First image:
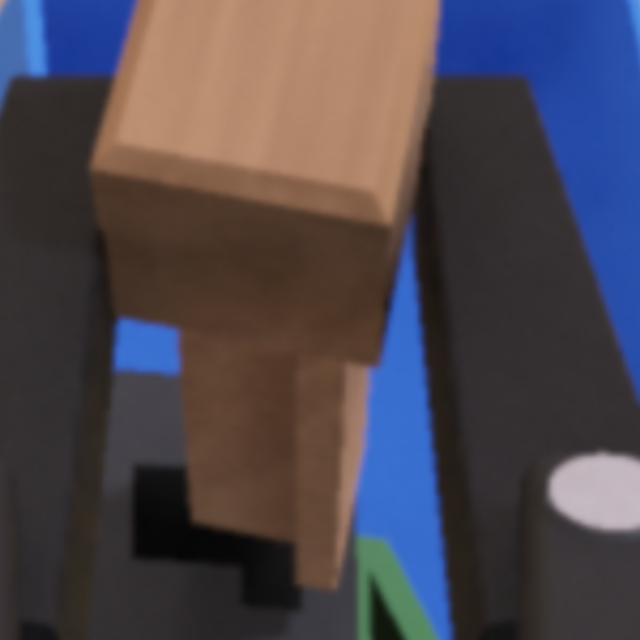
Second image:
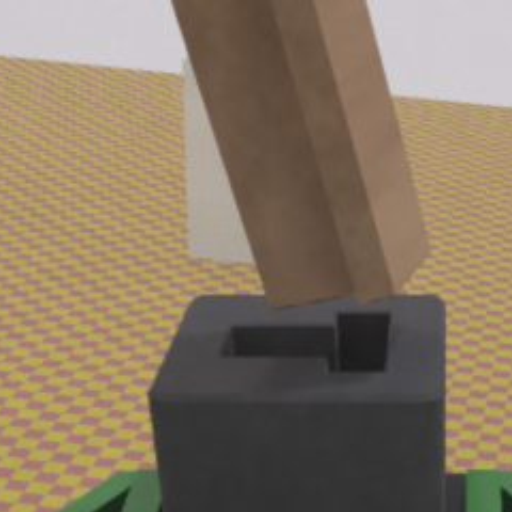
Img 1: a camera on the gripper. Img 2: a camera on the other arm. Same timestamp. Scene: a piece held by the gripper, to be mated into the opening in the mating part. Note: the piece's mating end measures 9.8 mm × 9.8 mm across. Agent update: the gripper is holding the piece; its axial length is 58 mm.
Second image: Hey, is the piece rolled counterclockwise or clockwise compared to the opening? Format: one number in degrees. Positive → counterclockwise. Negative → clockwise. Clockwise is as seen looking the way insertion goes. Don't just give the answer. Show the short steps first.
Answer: Across its tip, its midline runs from [282, 300] to [415, 275]
Matched to the opening, that would run from [278, 305] to [417, 270]
So it's rolled about 13° clockwise
Final answer: -13

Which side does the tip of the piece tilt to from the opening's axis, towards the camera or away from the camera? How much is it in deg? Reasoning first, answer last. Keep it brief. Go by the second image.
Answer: If it were straight, the piece would be seen about 71° from end-on
It's seen about 77° from end-on
Its rear end leans 77 - 71 = 6° away from the camera, so its tip points towards the camera
Final answer: towards, 6°

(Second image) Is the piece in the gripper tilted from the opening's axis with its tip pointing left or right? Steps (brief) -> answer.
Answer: Tip at [347, 288]
10 mm back along its center line: [303, 138]
If it were straight, that would be at [341, 135]
The difference has a component of 37.4 px left
At about 15.72 px/mm, that's 37.4 / 15.72 = 2.4 mm
Its rear end leans asin(2.4 / 10) = 14° that way, so its tip points right
Final answer: right
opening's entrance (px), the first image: [217, 516]
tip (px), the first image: [275, 502]
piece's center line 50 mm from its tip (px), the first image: [271, 133]
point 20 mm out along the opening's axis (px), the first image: [294, 424]
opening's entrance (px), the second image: [306, 339]
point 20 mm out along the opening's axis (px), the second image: [287, 28]
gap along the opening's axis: 3.6 mm
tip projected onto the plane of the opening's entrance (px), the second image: [349, 339]
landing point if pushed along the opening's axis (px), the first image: [261, 518]

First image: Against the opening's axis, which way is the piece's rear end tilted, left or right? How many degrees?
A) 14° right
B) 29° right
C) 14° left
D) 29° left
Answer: C

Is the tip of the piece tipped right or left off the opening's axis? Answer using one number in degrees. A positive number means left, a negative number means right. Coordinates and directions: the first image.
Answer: -14
